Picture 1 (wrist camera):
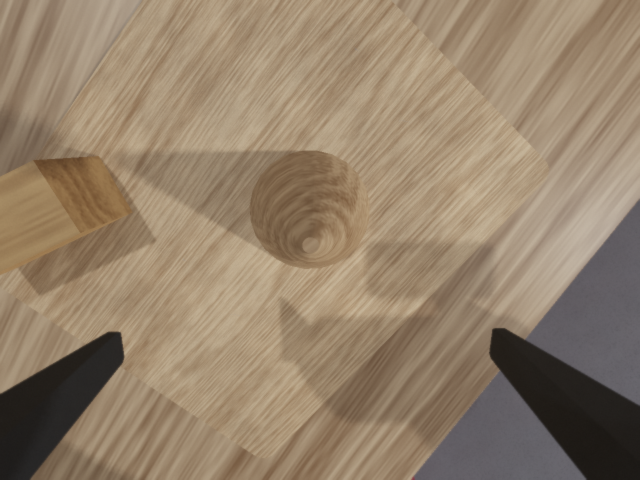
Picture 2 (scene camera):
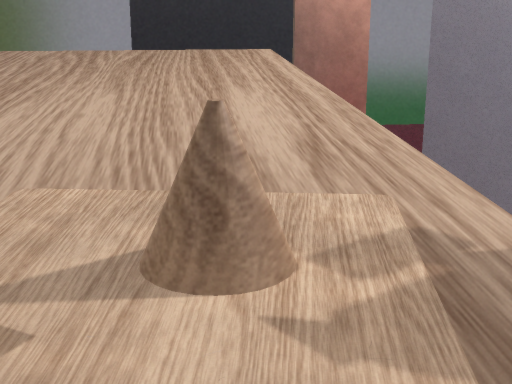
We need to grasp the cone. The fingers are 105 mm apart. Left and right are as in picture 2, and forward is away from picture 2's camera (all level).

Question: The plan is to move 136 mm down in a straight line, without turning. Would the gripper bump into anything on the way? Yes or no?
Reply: Yes
